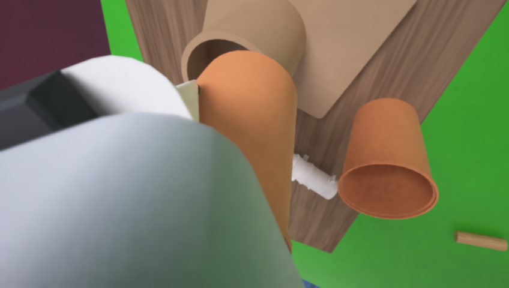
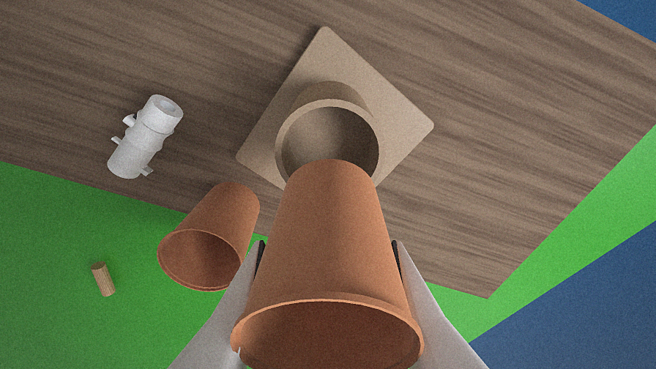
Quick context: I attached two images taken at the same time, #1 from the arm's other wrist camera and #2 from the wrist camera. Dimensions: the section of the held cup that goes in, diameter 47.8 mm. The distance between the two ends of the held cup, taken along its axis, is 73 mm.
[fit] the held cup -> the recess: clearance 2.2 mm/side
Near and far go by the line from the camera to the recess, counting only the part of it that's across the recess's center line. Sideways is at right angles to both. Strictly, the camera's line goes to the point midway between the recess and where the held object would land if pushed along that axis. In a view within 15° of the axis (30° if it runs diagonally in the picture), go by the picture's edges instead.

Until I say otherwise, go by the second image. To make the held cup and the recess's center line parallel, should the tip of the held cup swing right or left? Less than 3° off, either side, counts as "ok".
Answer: ok
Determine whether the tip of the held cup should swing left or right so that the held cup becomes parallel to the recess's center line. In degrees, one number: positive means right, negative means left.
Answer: -1
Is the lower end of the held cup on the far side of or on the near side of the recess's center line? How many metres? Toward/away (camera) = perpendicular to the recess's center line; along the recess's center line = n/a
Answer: Far side, 0.0179 m
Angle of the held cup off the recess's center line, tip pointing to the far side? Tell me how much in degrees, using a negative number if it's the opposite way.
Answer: -8
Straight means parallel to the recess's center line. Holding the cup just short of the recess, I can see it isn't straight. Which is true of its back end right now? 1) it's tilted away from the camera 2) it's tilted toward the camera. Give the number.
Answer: 1
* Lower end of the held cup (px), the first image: (248, 97)
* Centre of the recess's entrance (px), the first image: (228, 85)
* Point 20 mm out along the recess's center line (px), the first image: (212, 106)
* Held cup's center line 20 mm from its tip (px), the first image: (238, 123)
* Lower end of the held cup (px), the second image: (330, 198)
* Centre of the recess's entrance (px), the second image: (330, 156)
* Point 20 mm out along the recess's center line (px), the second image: (330, 172)
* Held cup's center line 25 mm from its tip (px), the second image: (329, 233)
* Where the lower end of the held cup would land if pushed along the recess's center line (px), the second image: (329, 185)
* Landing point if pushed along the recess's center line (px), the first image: (257, 82)
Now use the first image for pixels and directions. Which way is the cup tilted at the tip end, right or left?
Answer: Left
